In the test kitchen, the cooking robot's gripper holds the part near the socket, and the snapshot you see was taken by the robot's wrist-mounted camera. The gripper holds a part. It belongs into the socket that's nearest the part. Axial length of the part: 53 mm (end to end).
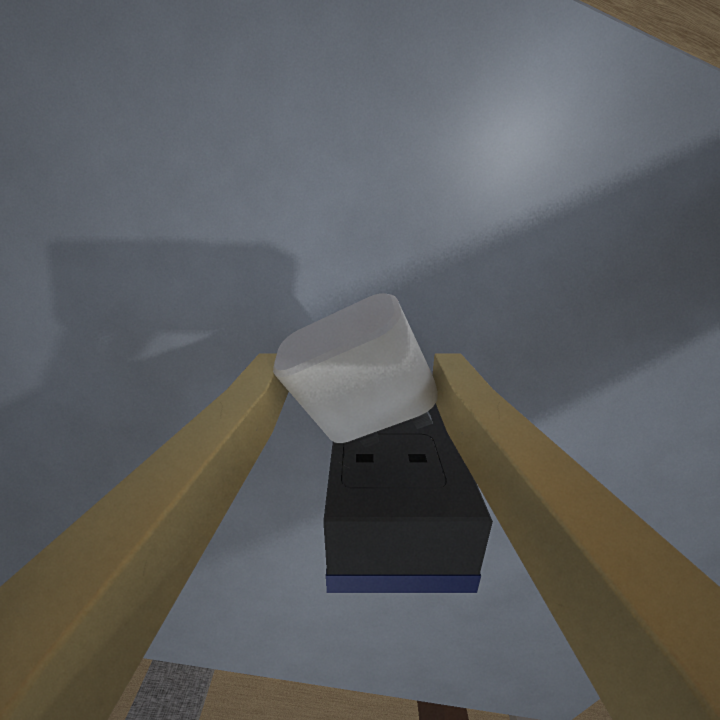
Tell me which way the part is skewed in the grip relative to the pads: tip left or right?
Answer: Right

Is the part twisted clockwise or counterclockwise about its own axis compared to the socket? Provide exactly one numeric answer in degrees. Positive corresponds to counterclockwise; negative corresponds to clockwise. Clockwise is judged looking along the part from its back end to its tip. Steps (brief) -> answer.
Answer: Across its tip, its midline runs from (365, 444) to (432, 420)
Matched to the socket, that would run from (365, 444) to (432, 420)
So it's rolled about 0°
=> 0

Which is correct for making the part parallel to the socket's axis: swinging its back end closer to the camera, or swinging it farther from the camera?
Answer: Farther

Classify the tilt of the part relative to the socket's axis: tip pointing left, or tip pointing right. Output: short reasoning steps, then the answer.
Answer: Tip at (397, 432)
50 mm back along its center line: (336, 337)
If it were straight, that would be at (405, 307)
The difference has a component of 64.8 px left
At about 3.17 px/mm, that's 64.8 / 3.17 = 20.4 mm
Its back end leans asin(20.4 / 50) = 24° that way, so its tip points right
=> Right

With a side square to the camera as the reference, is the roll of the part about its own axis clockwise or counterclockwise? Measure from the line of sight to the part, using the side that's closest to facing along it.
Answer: Clockwise

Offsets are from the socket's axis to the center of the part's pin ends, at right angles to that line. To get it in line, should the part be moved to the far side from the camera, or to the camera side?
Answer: To the far side from the camera, 2.6 mm.

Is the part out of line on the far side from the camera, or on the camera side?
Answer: On the camera side, 2.6 mm.
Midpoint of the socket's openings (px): (391, 458)
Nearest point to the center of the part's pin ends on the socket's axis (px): (392, 428)
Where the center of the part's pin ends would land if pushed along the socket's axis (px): (395, 463)
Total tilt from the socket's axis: 29°
